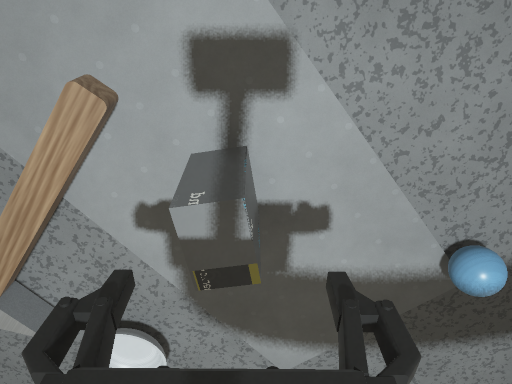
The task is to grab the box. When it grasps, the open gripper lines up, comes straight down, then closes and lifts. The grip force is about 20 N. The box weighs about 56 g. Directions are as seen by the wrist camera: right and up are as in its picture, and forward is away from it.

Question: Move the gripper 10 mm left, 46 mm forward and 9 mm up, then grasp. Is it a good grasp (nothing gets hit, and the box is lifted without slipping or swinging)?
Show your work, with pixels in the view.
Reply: Open fingertips: (143, 244) and (294, 246)
Their height above the table: 76 mm
Way in: clear.
The fingers overlap it by 3 mm from their tips.
Width at the pads: 45 mm
Once gripped, the pads press on it about 10° from head-on.
Weight: about 56 g
Center of mass: (223, 213), 1 mm horizontally from the middle of where it's gripped
The pads can hold that.
Answer: Yes

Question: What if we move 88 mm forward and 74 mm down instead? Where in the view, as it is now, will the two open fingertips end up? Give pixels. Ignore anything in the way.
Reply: (176, 348) and (302, 349)

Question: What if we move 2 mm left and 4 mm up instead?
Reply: (130, 270) and (323, 272)

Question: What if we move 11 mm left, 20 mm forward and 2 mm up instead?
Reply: (127, 264) and (299, 265)

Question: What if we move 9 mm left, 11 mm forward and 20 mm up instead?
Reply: (124, 233) and (305, 235)

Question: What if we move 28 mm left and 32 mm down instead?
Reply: (76, 344) and (269, 345)

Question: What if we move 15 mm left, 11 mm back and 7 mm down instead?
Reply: (92, 300) and (298, 302)

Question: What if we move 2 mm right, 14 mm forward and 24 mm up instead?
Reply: (147, 225) and (325, 227)

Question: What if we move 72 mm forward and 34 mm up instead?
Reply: (170, 202) and (305, 204)
